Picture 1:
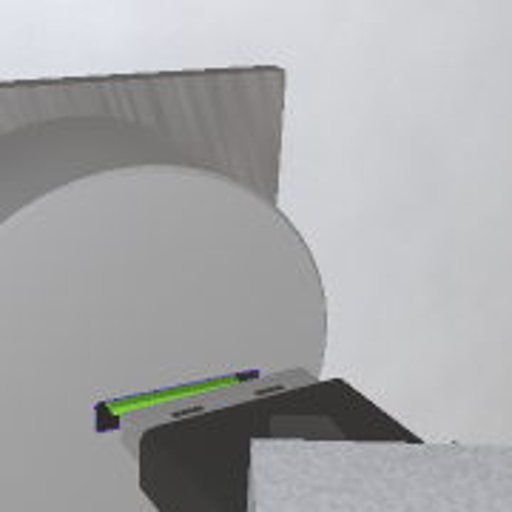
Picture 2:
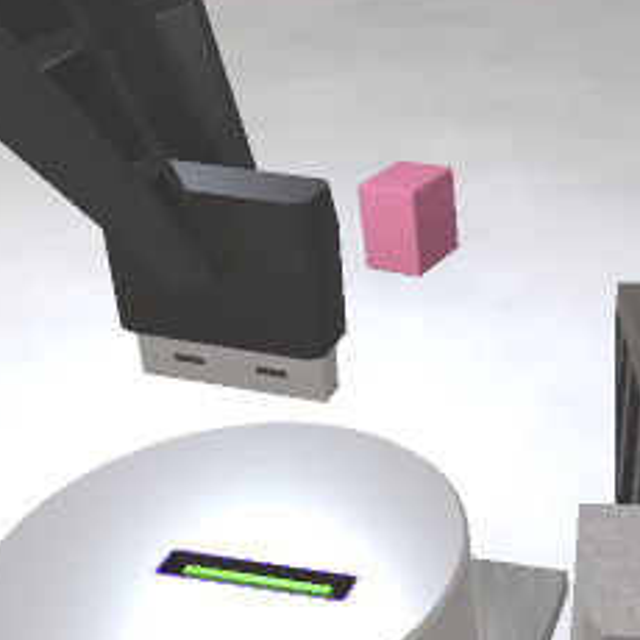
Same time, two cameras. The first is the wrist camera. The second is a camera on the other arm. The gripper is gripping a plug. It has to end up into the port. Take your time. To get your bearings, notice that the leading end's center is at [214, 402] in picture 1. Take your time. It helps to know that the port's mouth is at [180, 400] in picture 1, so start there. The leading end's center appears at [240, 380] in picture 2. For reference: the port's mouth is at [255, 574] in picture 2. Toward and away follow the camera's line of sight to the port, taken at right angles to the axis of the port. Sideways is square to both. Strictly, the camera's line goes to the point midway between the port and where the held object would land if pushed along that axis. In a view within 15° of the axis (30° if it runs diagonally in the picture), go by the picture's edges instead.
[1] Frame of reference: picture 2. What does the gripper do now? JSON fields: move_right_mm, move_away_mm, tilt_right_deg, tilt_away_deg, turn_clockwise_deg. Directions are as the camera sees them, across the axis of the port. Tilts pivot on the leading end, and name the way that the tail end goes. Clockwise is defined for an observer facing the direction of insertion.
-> {"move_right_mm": -3.5, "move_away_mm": -15.9, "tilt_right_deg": -3, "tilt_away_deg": 2, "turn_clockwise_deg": 0}
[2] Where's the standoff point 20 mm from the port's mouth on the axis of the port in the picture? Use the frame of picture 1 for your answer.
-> [229, 458]
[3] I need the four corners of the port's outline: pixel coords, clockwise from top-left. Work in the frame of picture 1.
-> [96, 404], [258, 370], [256, 396], [97, 432]
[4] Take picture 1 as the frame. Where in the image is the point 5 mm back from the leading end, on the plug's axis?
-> [231, 418]
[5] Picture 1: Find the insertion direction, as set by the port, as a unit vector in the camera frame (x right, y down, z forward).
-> [-0.44, -0.43, 0.78]
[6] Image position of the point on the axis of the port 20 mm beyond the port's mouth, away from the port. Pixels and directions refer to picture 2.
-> [233, 467]
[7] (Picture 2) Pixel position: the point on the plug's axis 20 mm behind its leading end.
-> [225, 263]
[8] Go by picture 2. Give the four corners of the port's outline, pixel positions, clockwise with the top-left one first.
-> [174, 550], [357, 577], [342, 601], [155, 572]
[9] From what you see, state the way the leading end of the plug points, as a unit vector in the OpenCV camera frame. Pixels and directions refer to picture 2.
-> [-0.03, 0.86, 0.52]
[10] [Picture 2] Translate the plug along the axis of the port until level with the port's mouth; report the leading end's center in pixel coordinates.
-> [266, 512]
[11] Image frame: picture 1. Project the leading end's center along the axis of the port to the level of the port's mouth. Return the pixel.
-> [150, 330]
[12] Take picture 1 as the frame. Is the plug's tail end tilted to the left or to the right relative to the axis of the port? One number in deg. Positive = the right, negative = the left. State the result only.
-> 3
